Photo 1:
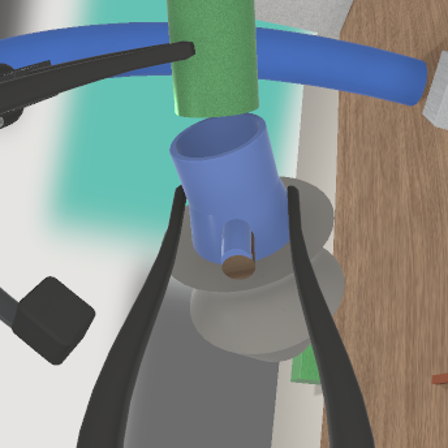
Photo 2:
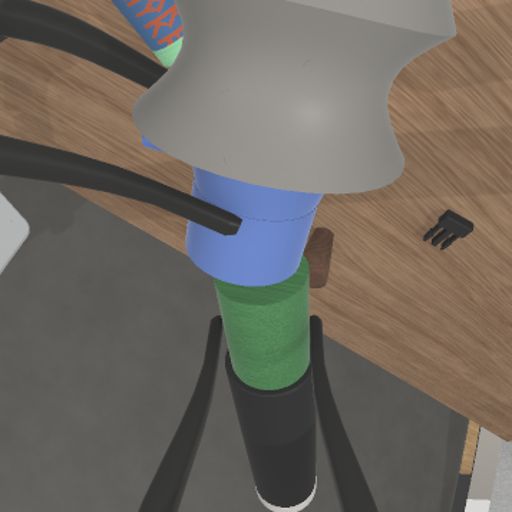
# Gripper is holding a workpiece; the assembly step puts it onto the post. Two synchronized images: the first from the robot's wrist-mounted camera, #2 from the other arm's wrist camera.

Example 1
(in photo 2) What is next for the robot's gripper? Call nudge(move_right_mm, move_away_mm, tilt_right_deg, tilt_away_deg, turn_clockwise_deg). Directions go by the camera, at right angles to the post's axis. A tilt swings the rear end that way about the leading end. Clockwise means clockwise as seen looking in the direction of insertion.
nudge(3.7, -1.3, -16, -4, 0)
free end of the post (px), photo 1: (217, 109)
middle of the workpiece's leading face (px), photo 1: (216, 134)
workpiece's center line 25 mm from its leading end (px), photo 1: (238, 204)
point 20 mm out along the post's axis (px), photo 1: (222, 174)
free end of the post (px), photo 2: (260, 270)
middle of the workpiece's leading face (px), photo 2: (243, 248)
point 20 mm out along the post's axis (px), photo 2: (254, 207)
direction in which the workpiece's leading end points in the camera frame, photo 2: [-0.24, 0.67, 0.70]
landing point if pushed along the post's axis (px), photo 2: (246, 268)
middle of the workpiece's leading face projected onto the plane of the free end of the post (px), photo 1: (215, 111)
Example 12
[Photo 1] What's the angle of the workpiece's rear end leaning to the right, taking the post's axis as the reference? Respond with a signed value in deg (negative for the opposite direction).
11
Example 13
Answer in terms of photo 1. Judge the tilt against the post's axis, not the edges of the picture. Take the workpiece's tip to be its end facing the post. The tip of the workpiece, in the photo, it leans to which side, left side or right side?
left
